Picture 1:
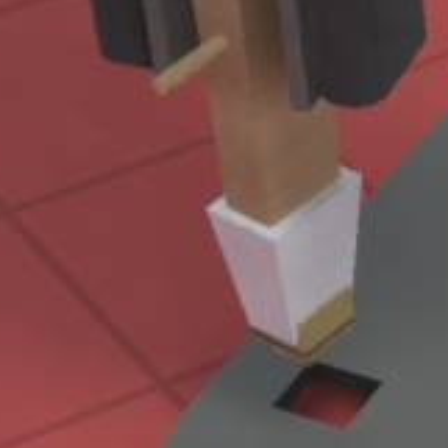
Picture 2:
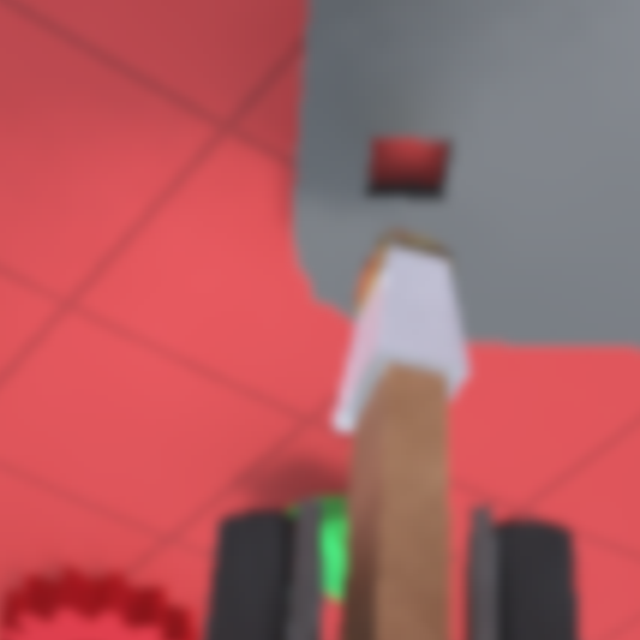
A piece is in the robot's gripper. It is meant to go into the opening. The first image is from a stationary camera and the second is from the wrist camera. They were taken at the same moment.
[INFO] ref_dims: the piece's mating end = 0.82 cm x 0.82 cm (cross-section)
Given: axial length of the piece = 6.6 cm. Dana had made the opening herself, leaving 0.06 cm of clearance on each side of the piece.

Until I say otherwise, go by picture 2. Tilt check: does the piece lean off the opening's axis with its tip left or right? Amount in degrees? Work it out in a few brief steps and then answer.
Tip at (405, 244)
30 mm back along its center line: (398, 456)
If it were straight, that would be at (412, 450)
The difference has a component of 14.9 px left
At about 10.16 px/mm, that's 14.9 / 10.16 = 1.5 mm
Its back end leans asin(1.5 / 30) = 3° that way, so its tip points right
=> right, 3°

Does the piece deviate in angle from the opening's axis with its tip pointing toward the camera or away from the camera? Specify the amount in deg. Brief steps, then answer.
Tip at (405, 244)
30 mm back along its center line: (398, 456)
If it were straight, that would be at (412, 450)
The difference has a component of 5.5 px away from the camera
At about 6.04 px/mm, that's 5.5 / 6.04 = 0.9 mm
Its back end leans asin(0.9 / 30) = 2° that way, so its tip points toward the camera
=> toward, 2°

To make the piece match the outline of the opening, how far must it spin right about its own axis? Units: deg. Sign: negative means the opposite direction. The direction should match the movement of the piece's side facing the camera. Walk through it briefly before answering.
Across its tip, its midline runs from (389, 239) to (421, 248)
Matched to the opening, that would run from (388, 242) to (422, 245)
So it's rolled about 14° right
=> -14

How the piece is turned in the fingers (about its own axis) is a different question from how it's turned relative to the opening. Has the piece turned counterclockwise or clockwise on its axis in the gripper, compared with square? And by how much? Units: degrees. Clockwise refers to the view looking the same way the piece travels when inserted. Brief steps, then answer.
Across its tip, its midline runs from (389, 239) to (421, 248)
Square in the fingers, that would run from (388, 243) to (422, 244)
So it's rolled about 18° clockwise
=> clockwise, 18°

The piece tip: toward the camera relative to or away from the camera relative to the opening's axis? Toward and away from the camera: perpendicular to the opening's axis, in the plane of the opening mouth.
away

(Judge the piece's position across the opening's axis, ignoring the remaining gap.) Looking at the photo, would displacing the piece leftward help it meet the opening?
No
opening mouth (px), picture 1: (327, 394)
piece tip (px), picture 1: (306, 352)
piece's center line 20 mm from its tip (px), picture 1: (287, 211)
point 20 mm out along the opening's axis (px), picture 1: (319, 254)
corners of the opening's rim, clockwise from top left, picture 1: (310, 359), (383, 381), (344, 429), (271, 406)
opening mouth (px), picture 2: (408, 169)
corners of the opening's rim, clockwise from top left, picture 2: (372, 136), (453, 141), (444, 200), (365, 196)
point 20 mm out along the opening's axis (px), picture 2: (413, 291)
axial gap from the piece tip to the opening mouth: 8.7 mm
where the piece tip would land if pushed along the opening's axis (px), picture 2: (403, 193)
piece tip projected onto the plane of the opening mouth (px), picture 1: (309, 412)
